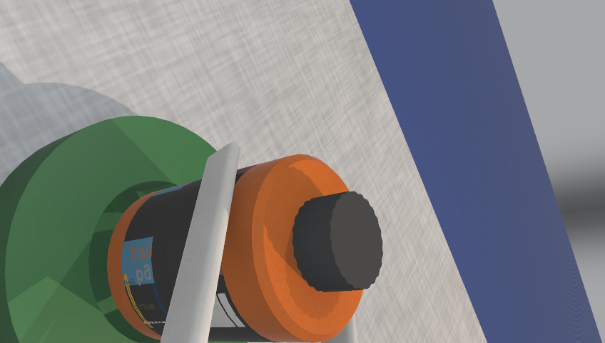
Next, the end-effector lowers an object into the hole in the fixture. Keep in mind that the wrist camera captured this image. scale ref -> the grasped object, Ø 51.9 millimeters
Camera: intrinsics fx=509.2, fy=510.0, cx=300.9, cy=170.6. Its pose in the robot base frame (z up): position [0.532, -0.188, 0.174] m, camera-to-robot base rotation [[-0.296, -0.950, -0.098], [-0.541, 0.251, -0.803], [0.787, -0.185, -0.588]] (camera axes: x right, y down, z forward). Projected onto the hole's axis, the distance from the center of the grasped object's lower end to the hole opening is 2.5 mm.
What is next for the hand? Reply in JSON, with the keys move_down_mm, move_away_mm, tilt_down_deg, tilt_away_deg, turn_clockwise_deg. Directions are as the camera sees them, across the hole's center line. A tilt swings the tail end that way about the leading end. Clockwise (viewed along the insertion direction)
{"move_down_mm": -1.4, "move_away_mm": -0.7, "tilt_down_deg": 0, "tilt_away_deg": 0, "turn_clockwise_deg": 0}
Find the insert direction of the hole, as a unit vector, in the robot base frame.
[0.00, 0.00, -1.00]
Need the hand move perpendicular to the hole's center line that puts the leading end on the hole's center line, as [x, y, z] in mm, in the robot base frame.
[1.5, 0.2, 0.0]
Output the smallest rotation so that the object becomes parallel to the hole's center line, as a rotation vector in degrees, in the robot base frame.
[0, 0, 0]
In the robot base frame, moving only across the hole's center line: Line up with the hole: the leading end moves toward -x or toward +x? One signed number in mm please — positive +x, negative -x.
1.5
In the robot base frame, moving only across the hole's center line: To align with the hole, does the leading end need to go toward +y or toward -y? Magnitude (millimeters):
0.2 mm +y
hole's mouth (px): [164, 260]
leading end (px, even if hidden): [170, 263]
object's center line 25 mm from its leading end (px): [219, 257]
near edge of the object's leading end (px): [109, 271]
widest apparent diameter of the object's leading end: 138 px
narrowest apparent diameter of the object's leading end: 111 px
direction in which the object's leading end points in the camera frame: [-0.79, 0.19, 0.59]
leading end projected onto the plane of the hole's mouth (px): [166, 263]
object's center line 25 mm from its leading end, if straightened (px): [219, 257]
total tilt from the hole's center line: 0°
